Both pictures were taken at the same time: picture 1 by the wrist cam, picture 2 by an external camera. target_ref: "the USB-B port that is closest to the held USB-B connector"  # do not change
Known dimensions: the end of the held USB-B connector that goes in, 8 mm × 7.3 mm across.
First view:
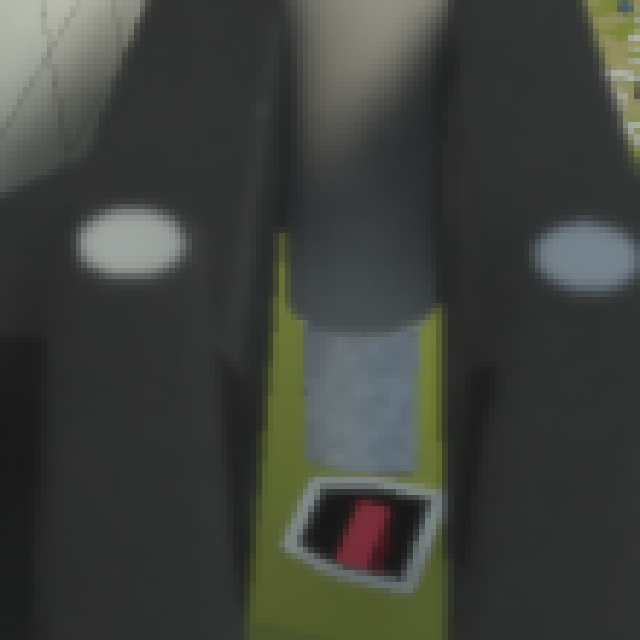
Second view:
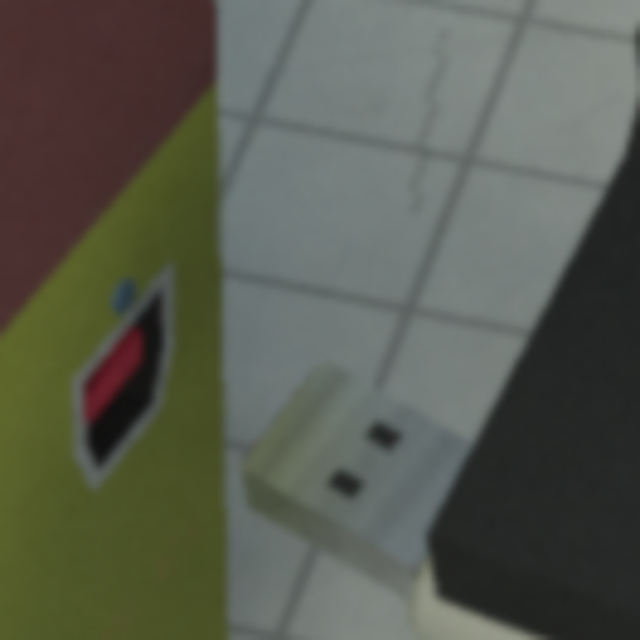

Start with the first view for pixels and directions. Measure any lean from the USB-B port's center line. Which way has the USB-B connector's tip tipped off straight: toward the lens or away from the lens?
Toward the lens, by 7.6°.

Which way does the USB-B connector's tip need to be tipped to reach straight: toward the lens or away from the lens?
Away from the lens, by 7.6°.

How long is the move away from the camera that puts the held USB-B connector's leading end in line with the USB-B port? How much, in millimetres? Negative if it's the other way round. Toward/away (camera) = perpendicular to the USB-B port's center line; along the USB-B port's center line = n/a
0.6

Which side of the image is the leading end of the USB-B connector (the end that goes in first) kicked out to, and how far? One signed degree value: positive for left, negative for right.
-2.4°

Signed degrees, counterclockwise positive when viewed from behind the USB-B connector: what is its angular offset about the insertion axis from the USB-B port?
+14.4
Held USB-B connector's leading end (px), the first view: (360, 439)
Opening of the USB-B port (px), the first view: (363, 527)
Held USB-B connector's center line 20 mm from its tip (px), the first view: (362, 193)
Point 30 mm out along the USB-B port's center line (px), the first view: (385, 209)
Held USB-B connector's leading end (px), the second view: (285, 444)
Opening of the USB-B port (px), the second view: (124, 385)
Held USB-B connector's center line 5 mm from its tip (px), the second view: (359, 487)
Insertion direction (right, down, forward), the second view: [-0.88, -0.33, 0.34]
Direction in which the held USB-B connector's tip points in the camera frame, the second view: [-0.81, -0.45, 0.37]
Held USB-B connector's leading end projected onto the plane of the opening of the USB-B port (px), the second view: (131, 383)
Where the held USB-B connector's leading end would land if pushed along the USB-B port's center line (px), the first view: (353, 533)

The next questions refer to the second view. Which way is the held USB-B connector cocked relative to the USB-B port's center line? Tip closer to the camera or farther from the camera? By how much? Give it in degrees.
1.4° farther

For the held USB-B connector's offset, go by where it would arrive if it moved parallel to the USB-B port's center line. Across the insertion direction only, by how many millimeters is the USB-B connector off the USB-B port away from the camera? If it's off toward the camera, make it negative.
+0.9 mm

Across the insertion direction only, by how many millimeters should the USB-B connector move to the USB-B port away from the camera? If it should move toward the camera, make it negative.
-0.9 mm
